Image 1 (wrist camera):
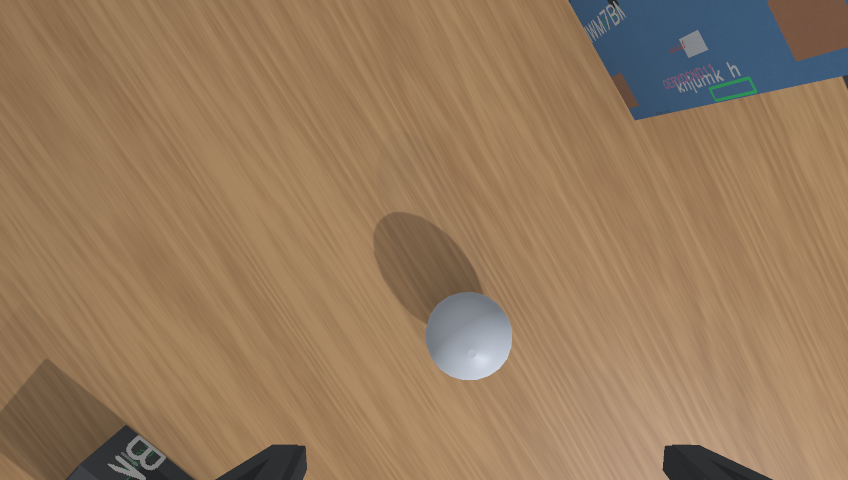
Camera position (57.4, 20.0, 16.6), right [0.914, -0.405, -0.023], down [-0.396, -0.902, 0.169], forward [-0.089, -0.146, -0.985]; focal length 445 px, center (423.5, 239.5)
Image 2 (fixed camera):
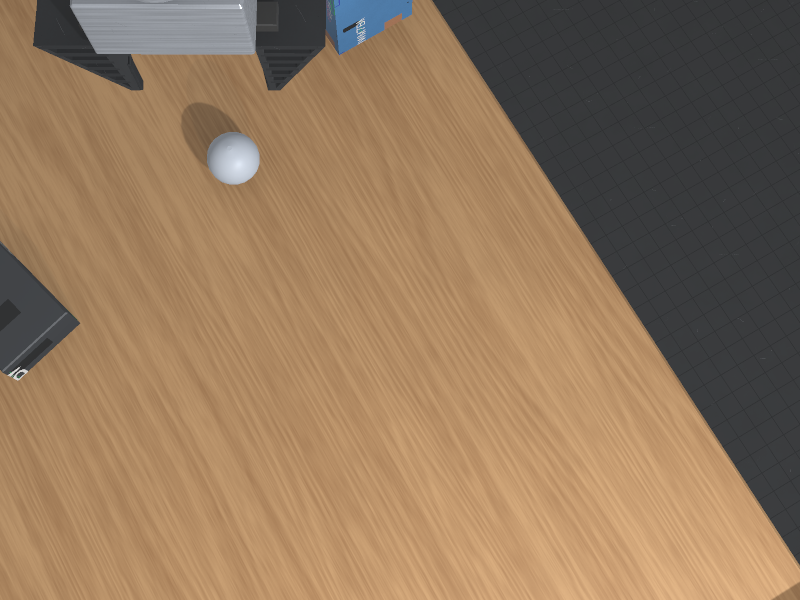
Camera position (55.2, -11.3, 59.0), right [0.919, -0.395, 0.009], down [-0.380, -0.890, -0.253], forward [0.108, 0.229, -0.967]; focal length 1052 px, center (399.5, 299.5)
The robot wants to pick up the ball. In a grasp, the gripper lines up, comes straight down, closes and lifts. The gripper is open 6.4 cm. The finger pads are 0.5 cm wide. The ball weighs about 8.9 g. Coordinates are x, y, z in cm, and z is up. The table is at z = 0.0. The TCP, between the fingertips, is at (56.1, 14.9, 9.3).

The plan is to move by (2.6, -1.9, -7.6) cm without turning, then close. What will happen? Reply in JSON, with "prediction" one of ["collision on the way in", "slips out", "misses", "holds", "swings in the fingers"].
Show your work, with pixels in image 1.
Open fingertips: (458, 334) and (642, 333)
Their height above the table: 1.7 cm
Way in: a finger hits the ball at (459, 350).
Answer: {"prediction": "collision on the way in"}

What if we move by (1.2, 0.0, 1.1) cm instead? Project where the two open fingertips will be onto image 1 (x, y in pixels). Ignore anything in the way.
(357, 476) and (778, 477)

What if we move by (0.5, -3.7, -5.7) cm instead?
(422, 431) and (625, 431)

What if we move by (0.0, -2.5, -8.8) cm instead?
(400, 362) and (567, 361)
